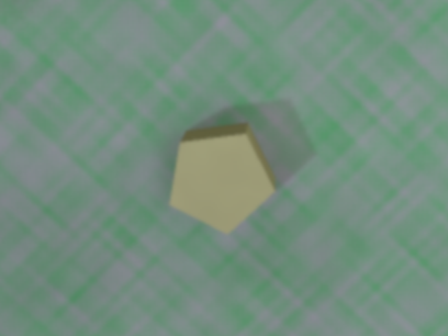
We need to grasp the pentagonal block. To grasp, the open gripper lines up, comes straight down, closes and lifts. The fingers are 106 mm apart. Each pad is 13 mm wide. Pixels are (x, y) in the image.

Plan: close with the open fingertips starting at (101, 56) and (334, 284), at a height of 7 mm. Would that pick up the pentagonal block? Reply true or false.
true
